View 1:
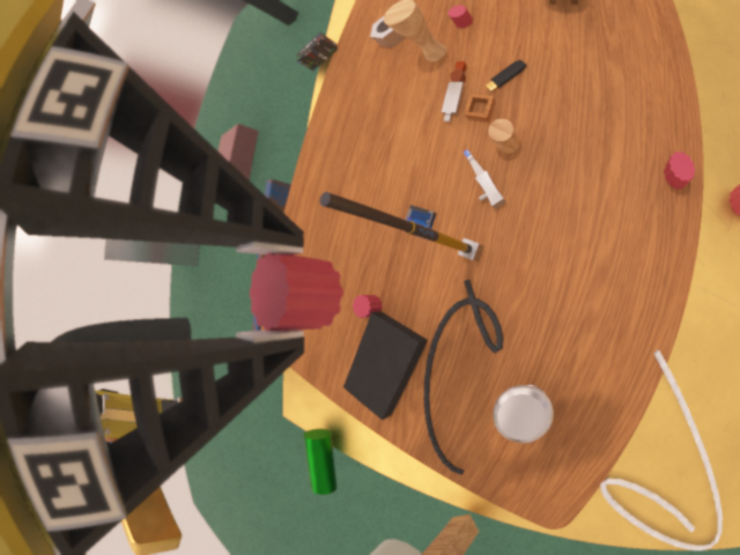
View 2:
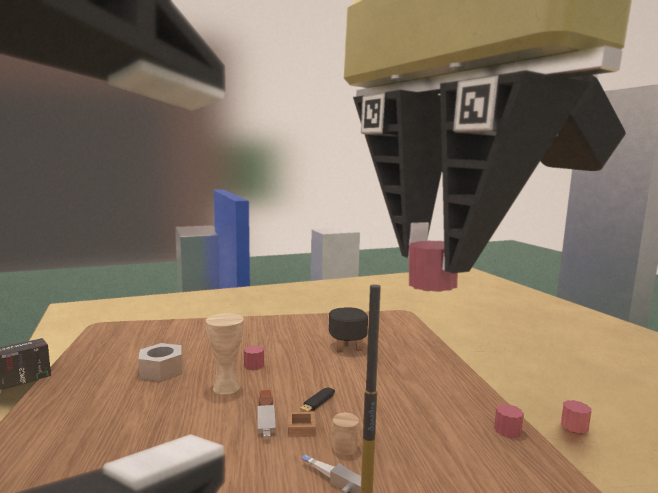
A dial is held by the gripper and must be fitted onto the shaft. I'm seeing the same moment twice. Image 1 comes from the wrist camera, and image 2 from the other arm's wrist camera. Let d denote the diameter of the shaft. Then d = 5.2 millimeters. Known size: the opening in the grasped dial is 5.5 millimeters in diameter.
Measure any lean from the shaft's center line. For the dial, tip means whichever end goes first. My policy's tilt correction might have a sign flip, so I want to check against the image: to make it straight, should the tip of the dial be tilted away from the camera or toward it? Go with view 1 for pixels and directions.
The tip should be tilted away from the camera.
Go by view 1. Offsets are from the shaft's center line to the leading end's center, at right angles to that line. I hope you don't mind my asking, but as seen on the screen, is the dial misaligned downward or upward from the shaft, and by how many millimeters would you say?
Downward, 29.8 mm
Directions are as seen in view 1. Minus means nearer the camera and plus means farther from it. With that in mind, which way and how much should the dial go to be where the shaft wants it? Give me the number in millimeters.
+14.4 mm
